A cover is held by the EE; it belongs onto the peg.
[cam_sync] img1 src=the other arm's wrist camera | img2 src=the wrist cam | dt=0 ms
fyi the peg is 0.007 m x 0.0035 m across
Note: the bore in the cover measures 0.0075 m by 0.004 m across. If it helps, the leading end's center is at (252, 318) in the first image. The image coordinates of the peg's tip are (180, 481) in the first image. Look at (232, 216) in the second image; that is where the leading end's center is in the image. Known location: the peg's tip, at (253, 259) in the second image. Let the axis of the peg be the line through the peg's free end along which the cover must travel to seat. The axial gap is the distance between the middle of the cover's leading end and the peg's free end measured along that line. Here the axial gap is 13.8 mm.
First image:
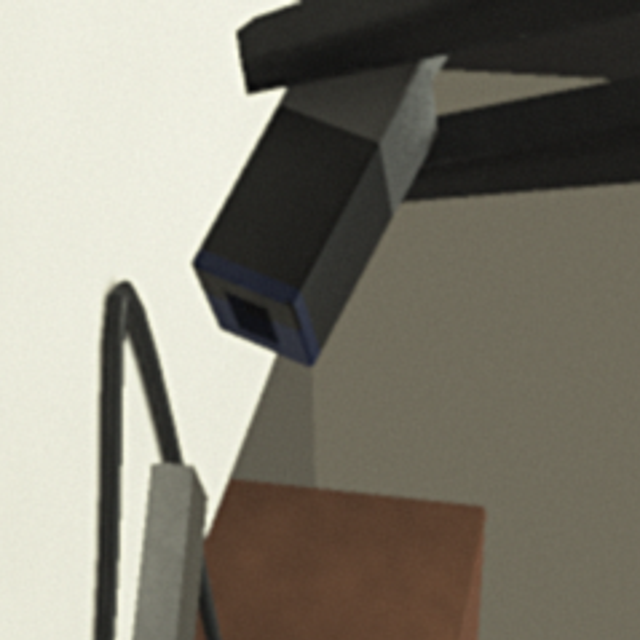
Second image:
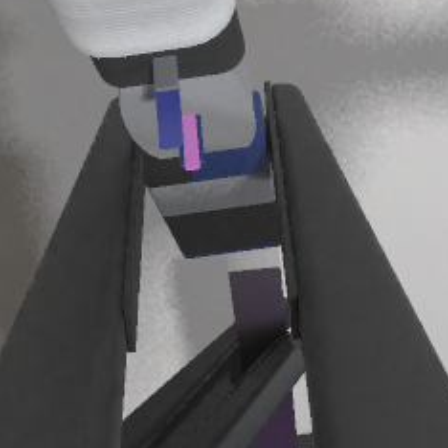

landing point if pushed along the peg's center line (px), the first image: (238, 473)
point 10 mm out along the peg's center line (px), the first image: (191, 369)
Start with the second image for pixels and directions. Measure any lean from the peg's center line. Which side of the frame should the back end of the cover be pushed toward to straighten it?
Right
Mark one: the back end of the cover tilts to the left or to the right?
left
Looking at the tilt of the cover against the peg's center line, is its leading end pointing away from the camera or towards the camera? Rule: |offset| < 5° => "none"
away
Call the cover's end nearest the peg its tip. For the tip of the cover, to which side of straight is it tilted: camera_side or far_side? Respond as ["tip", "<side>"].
["tip", "far_side"]
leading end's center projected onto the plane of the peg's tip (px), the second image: (242, 290)
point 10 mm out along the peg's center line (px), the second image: (247, 206)
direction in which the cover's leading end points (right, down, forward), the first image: [-0.46, 0.88, -0.13]
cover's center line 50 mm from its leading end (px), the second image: (156, 18)
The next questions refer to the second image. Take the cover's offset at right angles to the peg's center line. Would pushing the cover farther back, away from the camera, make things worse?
No
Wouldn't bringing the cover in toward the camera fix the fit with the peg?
No
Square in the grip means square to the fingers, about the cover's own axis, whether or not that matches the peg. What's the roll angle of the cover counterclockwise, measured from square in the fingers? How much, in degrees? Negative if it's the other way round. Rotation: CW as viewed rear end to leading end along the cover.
1.9
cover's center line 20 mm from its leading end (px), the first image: (362, 115)
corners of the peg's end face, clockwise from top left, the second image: (226, 252), (278, 246), (280, 266), (228, 271)
